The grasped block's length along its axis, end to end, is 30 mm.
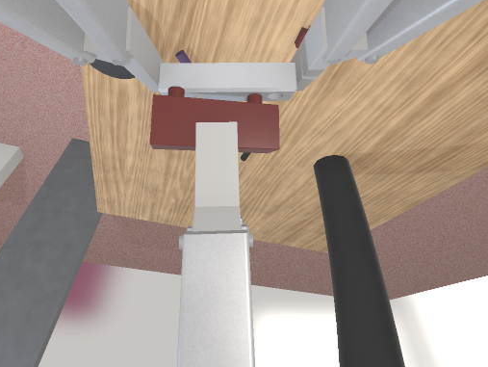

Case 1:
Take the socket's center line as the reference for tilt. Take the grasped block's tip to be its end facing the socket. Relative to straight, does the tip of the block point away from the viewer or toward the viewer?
toward
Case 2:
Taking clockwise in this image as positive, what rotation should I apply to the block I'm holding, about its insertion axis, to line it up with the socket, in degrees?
-12.0°
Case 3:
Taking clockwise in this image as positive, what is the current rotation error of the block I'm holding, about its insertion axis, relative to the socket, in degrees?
+12.0°
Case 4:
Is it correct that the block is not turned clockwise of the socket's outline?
No
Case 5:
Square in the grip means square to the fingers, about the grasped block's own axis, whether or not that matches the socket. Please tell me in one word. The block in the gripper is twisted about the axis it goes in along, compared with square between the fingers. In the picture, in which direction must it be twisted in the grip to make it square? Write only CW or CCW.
CCW
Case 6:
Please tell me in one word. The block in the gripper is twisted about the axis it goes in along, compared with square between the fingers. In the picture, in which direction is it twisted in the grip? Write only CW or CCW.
CW
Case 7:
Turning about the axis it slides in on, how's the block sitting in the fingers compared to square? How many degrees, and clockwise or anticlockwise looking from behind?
11.3 degrees clockwise
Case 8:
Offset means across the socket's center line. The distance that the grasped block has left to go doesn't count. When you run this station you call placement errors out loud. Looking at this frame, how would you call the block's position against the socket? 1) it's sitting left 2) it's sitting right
1
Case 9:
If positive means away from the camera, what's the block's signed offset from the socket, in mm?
-9 mm
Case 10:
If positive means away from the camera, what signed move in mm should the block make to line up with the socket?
+9 mm
